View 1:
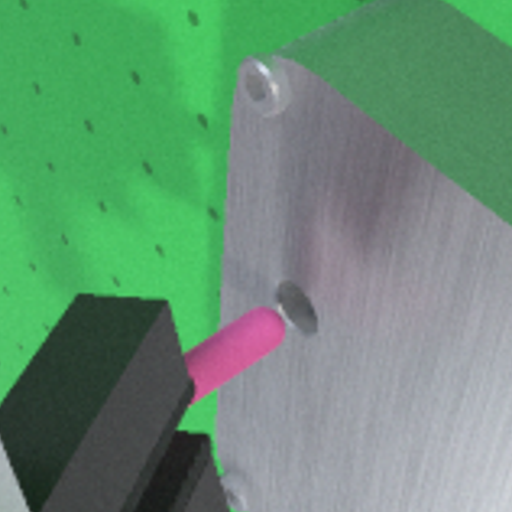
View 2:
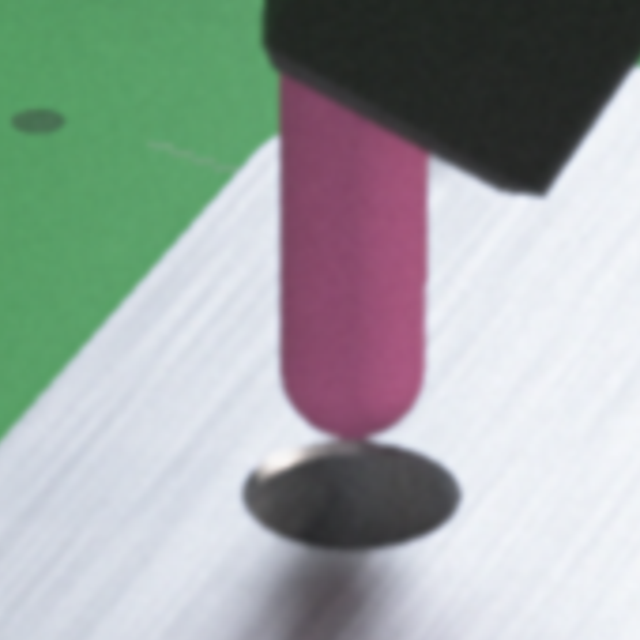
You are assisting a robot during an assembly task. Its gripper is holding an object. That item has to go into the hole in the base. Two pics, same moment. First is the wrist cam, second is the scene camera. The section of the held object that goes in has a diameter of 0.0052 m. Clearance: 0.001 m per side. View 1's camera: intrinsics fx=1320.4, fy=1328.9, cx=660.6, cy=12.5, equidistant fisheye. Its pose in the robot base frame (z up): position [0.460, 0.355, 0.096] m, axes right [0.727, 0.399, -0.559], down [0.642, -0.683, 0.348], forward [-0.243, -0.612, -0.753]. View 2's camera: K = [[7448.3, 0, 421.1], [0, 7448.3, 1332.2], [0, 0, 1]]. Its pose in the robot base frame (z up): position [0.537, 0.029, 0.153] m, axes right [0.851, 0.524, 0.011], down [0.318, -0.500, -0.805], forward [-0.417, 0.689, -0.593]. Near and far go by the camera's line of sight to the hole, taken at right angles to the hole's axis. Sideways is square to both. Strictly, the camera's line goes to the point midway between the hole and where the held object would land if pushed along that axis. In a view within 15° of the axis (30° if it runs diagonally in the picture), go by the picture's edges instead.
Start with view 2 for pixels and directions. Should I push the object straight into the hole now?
Yes. It's lined up and straight, so slide it straight in.
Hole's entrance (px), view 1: [295, 308]
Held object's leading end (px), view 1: [279, 318]
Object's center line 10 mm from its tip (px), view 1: [214, 361]
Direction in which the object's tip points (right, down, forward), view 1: [0.56, -0.35, 0.75]
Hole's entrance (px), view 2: [351, 494]
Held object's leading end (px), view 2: [352, 430]
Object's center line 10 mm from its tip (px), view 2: [353, 174]
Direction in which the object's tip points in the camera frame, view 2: [-0.01, 0.81, 0.59]
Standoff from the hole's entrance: 3 mm
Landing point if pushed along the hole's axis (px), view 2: [351, 494]
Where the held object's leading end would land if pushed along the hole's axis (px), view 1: [295, 308]
